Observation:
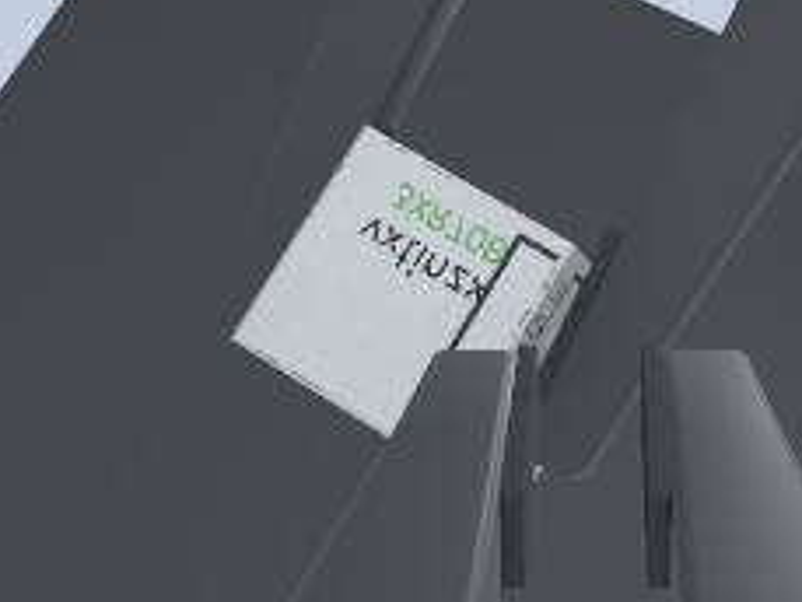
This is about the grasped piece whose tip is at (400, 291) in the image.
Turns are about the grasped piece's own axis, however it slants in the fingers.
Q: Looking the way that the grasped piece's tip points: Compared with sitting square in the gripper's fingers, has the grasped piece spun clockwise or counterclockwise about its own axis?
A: Counterclockwise

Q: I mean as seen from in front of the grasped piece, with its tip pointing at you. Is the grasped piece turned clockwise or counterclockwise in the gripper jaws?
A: Clockwise

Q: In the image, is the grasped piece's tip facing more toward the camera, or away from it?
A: Toward
